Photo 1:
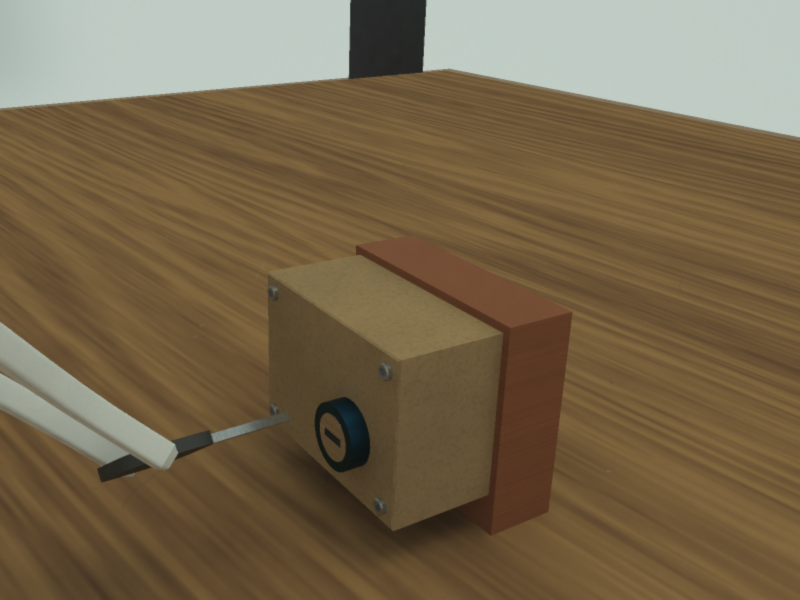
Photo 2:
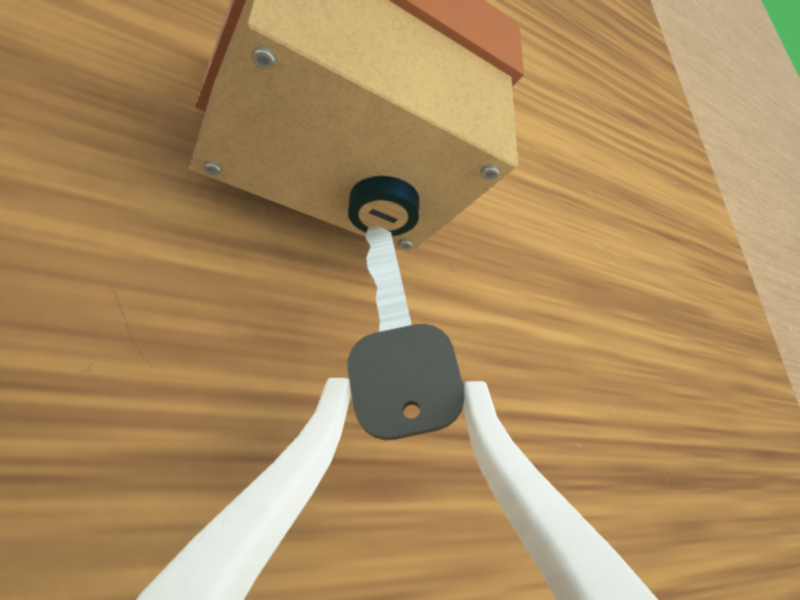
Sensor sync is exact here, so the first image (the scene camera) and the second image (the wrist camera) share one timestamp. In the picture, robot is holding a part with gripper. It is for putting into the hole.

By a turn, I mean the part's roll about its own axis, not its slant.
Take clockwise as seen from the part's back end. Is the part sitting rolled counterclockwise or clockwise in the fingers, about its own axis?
counterclockwise
